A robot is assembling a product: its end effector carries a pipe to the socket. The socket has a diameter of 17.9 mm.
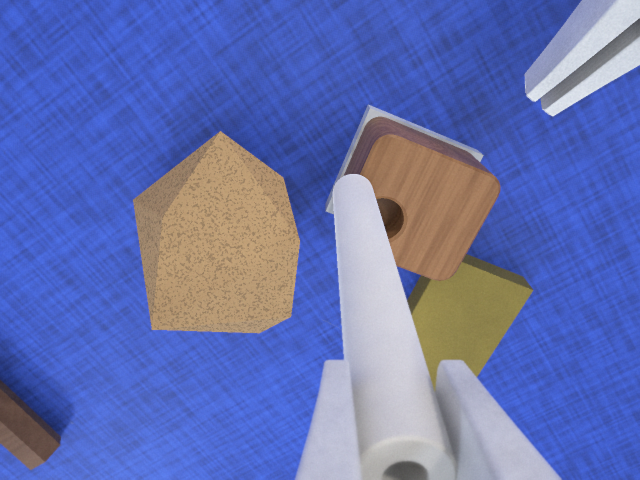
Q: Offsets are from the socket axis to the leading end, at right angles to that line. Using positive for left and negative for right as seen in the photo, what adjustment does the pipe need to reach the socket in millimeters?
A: -8.3 mm

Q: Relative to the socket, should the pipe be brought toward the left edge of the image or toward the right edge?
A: It should be brought toward the right edge.

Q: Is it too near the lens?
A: Yes
